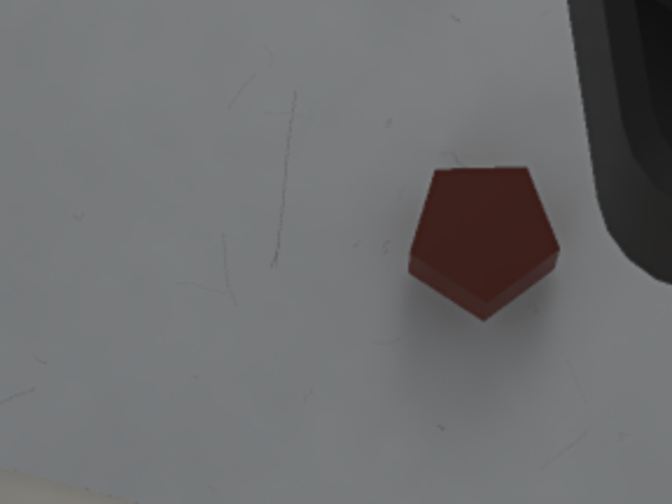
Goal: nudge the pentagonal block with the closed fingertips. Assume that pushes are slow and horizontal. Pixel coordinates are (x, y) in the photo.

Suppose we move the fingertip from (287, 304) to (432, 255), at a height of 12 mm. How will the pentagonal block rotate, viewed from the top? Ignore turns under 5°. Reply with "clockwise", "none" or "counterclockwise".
none
